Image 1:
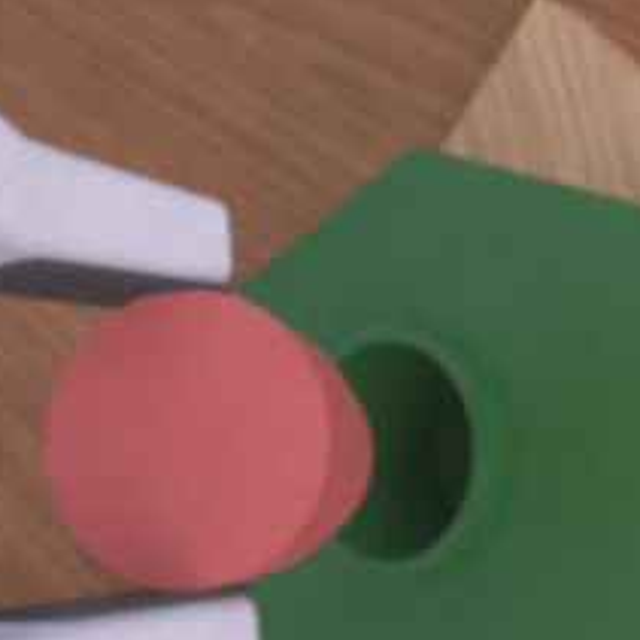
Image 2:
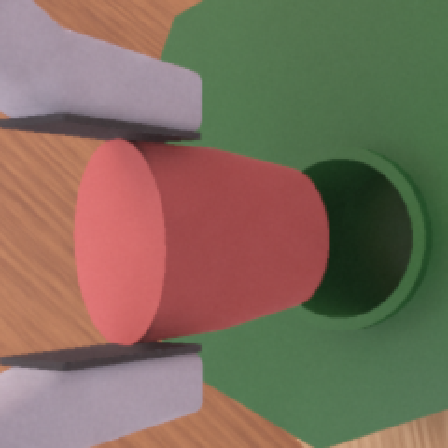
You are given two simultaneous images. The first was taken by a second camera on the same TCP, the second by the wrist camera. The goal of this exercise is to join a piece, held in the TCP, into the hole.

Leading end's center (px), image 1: (280, 455)
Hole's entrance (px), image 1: (384, 451)
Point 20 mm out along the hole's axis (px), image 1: (280, 453)
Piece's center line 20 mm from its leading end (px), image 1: (222, 445)
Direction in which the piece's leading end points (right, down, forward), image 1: [0.22, 0.04, 0.97]
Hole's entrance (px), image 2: (337, 238)
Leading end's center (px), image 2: (286, 237)
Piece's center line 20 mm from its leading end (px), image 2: (180, 240)
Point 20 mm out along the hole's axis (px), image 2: (285, 238)
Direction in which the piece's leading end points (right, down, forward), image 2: [0.79, -0.04, 0.61]
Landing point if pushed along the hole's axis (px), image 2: (338, 237)
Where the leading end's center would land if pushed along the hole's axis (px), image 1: (384, 452)
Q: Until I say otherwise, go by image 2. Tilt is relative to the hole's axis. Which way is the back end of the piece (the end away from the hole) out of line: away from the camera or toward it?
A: Away from the camera
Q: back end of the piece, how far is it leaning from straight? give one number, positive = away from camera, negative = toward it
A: +26°
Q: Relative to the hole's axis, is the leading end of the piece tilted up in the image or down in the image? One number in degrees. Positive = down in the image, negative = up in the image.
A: -2
